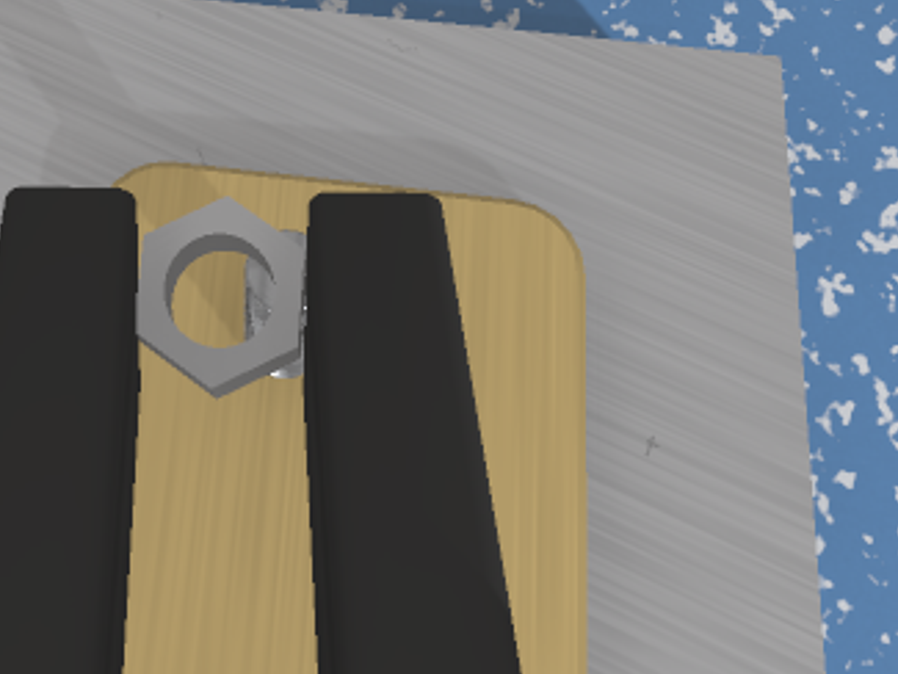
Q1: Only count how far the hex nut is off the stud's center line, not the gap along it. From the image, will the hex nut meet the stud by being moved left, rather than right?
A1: No

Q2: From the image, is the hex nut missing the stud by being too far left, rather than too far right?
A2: Yes

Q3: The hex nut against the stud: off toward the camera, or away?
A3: toward the camera

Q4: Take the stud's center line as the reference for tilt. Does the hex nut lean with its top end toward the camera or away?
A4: toward

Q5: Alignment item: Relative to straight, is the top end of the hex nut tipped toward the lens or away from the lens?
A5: The top end is tipped 9° toward the lens.

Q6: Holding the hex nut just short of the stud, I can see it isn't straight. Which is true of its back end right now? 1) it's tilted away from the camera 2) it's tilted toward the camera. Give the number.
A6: 2
